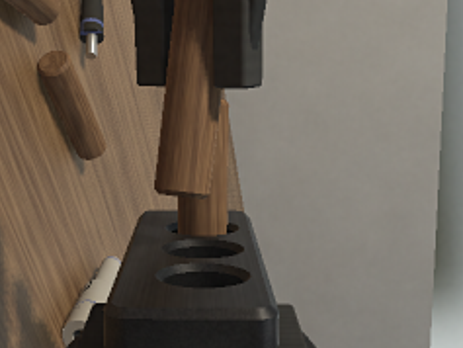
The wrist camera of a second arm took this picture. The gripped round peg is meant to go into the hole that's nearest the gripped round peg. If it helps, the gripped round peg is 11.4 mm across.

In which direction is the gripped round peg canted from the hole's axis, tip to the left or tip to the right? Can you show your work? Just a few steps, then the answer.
Tip at (181, 196)
30 mm back along its center line: (198, 45)
If it were straight, that would be at (181, 41)
The difference has a component of 17.5 px to the right
At about 5.12 px/mm, that's 17.5 / 5.12 = 3.4 mm
Its rear end leans asin(3.4 / 30) = 7° that way, so its tip points to the left
=> Left
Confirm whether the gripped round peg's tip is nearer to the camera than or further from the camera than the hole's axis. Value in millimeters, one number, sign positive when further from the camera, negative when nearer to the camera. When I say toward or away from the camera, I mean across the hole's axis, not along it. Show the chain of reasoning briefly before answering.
Tip at (181, 196), hole at (202, 248)
Gap along the axis ≈ 10.6 mm
Pushed straight in, it lands at (181, 247)
Its miss has a component of 0.3 px further from the camera
Scale that way ≈ 1.12 px/mm
Offset = 0.3 / 1.12 = 0.3 mm
=> 0.3
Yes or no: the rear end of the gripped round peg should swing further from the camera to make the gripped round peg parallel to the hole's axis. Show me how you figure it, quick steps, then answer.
If it were straight, the gripped round peg would be seen about 80° from end-on
It's seen about 90° from end-on
Its rear end leans 90 - 80 = 10° further from the camera, so its tip points nearer to the camera
=> No
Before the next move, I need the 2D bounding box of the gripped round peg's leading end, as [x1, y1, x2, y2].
[158, 194, 203, 199]
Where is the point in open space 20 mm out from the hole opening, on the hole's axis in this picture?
(203, 150)
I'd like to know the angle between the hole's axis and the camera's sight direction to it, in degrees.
77 deg
